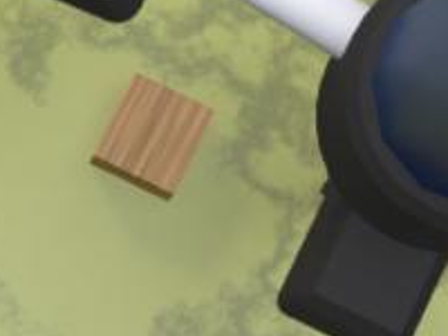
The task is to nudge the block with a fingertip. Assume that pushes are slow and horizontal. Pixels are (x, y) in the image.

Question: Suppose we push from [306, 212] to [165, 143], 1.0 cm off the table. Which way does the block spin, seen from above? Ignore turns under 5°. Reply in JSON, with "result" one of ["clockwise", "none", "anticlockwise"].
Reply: {"result": "none"}
